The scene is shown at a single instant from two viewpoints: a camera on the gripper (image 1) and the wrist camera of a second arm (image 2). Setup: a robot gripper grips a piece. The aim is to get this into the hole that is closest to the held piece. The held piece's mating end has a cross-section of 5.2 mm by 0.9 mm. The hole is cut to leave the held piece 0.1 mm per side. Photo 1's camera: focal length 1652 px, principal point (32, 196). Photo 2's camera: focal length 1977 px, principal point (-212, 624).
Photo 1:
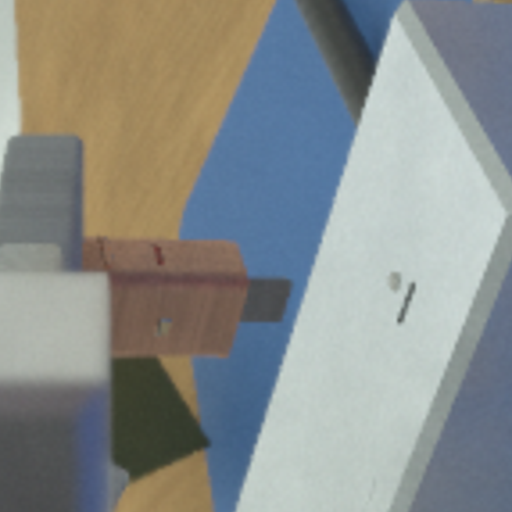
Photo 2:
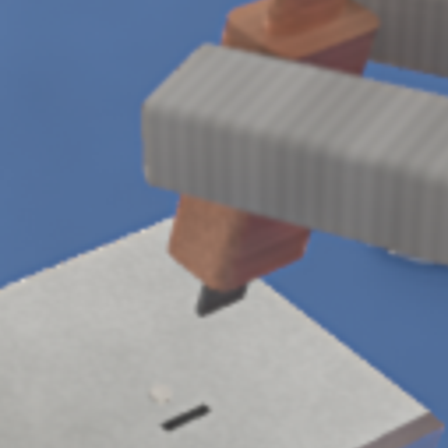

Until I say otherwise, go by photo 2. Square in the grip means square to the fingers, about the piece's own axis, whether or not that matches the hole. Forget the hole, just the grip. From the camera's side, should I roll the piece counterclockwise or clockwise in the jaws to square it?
counterclockwise
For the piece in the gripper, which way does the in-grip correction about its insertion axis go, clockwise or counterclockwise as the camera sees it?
counterclockwise
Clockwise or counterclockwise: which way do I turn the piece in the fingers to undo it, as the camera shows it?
counterclockwise
